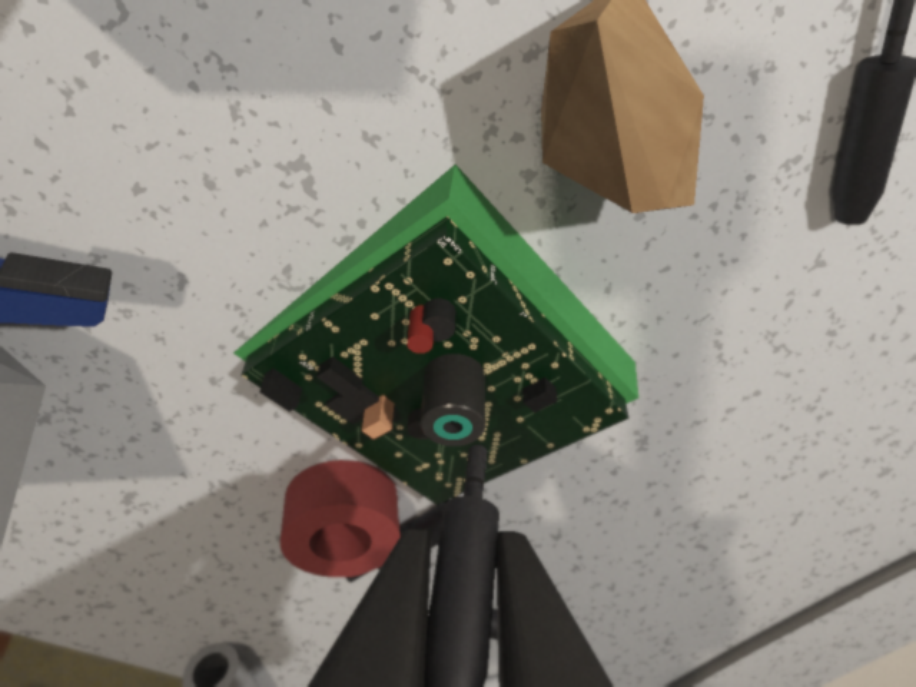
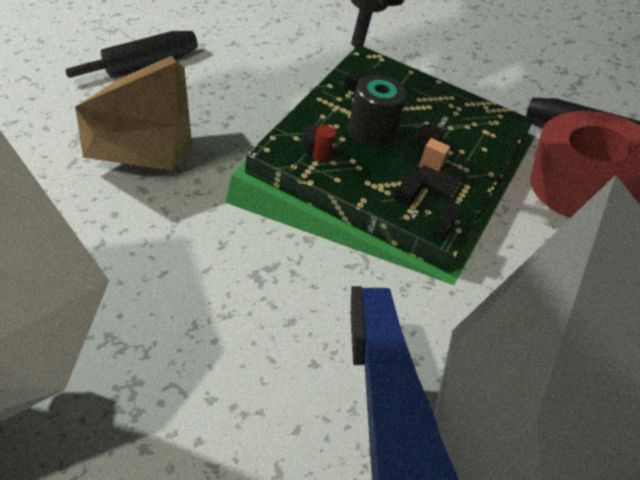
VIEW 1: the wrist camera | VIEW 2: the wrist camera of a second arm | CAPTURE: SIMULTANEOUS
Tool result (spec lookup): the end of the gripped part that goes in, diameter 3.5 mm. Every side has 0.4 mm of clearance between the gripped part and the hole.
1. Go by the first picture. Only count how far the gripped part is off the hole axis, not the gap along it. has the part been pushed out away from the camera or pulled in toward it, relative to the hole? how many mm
pulled in toward the camera, 8 mm
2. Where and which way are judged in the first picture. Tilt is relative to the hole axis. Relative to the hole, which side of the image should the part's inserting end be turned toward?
Left
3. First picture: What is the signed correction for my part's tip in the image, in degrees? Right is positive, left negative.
-5°
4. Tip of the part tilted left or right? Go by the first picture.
Right
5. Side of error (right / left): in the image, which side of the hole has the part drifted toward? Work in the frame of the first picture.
Right
